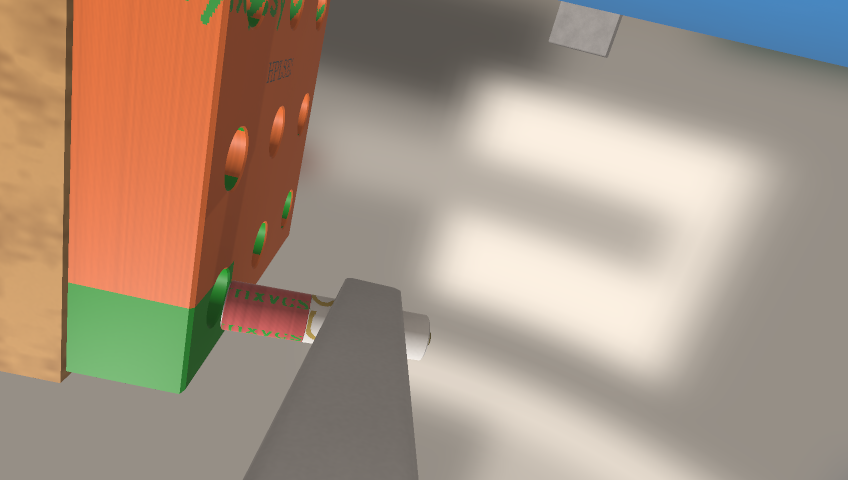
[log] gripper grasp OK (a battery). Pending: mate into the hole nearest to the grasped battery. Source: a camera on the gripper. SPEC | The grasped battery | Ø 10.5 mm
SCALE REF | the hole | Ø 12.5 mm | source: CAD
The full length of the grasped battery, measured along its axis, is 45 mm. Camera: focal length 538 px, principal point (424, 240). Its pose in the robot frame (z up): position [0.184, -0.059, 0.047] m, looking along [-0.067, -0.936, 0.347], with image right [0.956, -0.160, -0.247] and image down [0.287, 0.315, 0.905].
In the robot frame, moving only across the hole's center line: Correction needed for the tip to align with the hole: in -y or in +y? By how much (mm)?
-y, 0.5 mm
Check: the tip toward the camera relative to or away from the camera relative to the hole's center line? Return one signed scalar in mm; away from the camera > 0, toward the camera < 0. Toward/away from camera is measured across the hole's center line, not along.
0.0
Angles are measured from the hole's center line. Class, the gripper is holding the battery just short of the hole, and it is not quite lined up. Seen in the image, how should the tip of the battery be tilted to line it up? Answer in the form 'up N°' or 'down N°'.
up 3°
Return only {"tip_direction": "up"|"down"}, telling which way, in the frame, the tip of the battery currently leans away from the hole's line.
{"tip_direction": "down"}
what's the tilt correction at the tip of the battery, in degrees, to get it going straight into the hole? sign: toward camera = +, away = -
-8°
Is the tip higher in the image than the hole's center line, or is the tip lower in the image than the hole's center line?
Lower
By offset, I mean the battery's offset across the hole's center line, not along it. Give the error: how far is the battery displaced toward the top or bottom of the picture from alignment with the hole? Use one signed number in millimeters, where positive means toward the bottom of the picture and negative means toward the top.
+1.0 mm
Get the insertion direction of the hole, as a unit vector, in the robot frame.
[-0.99, 0.17, 0.00]
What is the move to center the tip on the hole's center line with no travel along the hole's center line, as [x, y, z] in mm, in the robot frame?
[-0.1, -0.5, -0.8]
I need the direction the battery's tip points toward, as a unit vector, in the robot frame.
[-0.95, 0.31, -0.03]
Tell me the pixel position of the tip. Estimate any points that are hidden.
(226, 304)
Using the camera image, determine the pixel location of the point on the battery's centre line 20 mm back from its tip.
(320, 320)
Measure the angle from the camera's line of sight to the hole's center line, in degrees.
76 degrees
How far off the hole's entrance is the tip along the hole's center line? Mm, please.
1.8 mm
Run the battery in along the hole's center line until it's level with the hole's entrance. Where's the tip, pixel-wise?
(217, 302)
